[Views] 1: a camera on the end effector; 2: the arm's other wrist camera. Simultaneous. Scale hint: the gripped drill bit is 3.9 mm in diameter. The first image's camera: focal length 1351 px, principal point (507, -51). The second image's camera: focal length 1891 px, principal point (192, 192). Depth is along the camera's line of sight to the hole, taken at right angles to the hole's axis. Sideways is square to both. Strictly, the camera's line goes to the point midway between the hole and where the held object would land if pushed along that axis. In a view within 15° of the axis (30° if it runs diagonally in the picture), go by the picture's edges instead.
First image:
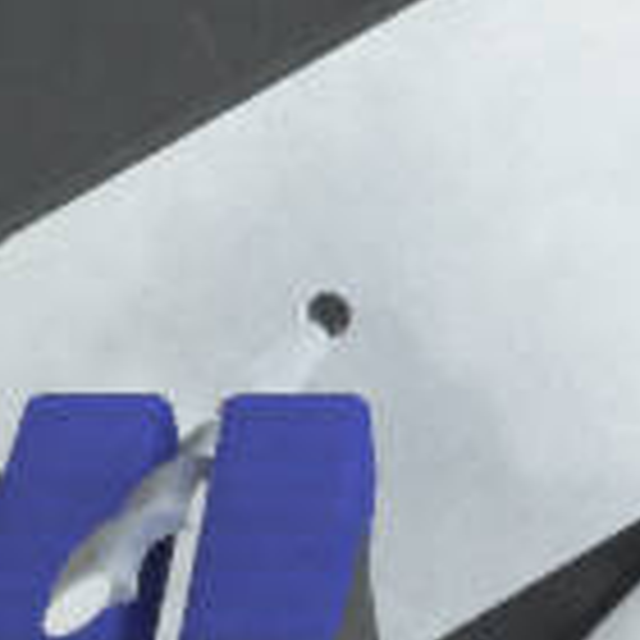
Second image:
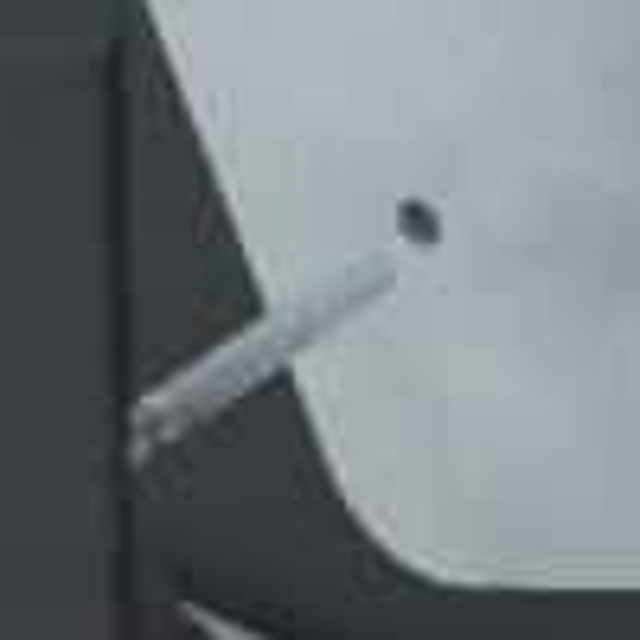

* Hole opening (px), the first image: (327, 315)
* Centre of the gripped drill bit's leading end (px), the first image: (307, 342)
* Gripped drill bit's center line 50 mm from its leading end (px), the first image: (138, 535)
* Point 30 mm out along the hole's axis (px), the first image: (274, 394)
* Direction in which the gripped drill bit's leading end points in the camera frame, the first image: [0.04, 0.08, 1.00]
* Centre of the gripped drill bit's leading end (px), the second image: (379, 268)
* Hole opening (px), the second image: (417, 225)
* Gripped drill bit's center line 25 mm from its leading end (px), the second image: (172, 409)
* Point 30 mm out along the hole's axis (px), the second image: (176, 373)
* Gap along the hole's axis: 6.6 mm
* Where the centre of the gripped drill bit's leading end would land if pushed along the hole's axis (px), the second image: (427, 239)
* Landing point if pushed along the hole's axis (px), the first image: (317, 327)
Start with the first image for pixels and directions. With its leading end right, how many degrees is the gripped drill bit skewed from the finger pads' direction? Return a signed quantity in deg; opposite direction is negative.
2
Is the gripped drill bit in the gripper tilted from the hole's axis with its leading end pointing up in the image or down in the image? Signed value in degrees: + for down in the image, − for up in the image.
0
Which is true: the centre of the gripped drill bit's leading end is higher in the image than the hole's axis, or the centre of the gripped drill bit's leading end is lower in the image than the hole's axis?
Lower
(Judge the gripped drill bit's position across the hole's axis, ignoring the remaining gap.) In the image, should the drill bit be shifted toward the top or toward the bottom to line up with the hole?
Toward the top
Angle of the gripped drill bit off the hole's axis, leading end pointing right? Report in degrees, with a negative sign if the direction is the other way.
2
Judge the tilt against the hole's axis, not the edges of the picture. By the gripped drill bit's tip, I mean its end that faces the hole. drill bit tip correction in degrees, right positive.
-2
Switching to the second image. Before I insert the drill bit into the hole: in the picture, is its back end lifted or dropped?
Dropped
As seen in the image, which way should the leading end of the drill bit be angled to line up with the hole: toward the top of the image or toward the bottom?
bottom
